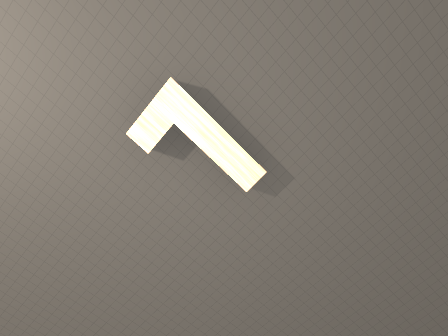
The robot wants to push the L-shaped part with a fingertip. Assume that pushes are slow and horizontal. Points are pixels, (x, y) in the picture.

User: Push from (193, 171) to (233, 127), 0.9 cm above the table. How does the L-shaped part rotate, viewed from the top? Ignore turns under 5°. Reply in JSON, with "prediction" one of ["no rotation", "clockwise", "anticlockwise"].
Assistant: {"prediction": "anticlockwise"}
